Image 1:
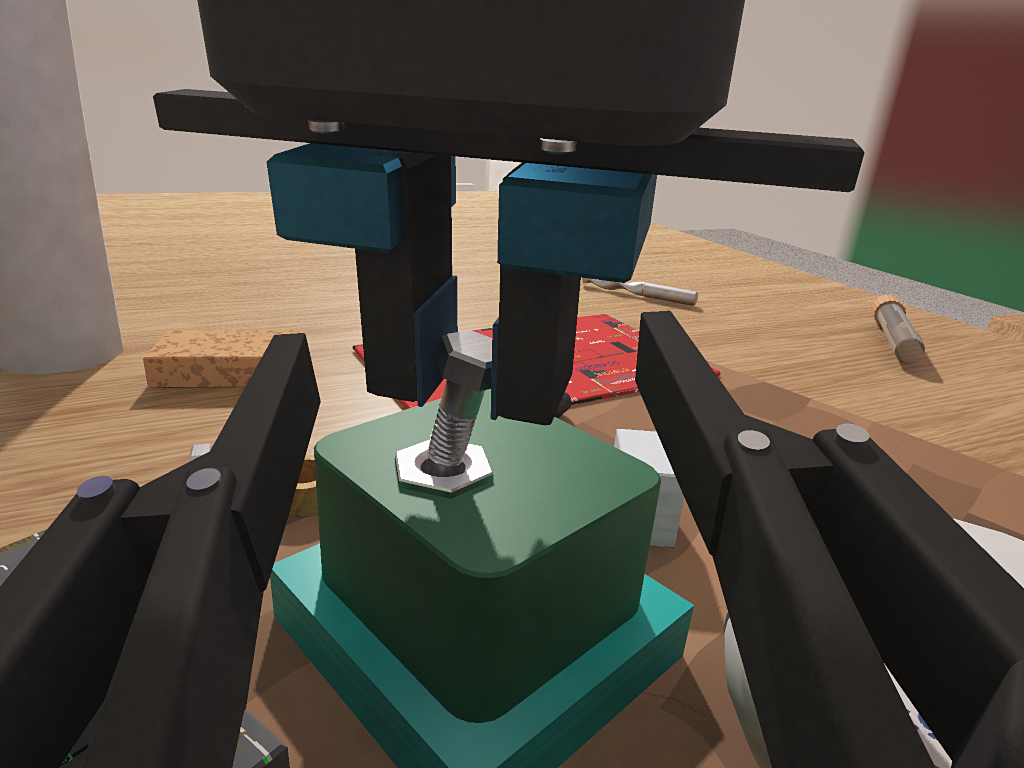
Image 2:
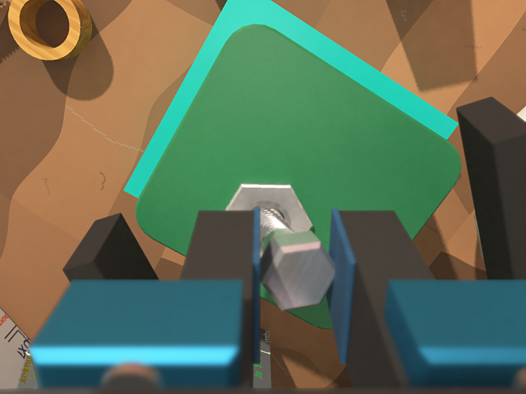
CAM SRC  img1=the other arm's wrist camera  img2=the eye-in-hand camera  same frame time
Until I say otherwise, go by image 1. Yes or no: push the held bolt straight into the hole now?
No. Tilt the held bolt's rear end 12.5° to the left and 5.6° further from the camera, pivoting on its leading end. Shift the held bolt 0.8 mm nearer to the camera. Then slide it straight in.
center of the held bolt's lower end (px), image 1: (444, 455)
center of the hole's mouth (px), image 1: (443, 461)
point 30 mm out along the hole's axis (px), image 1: (446, 323)
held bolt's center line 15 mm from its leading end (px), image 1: (463, 394)
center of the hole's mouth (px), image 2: (265, 225)
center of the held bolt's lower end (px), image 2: (265, 223)
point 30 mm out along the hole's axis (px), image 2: (267, 291)
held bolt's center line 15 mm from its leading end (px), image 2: (284, 252)
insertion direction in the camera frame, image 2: [0.00, -0.30, 0.95]
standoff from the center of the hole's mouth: 1.0 mm
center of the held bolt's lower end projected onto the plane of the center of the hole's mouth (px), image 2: (265, 222)
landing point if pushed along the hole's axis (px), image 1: (444, 459)
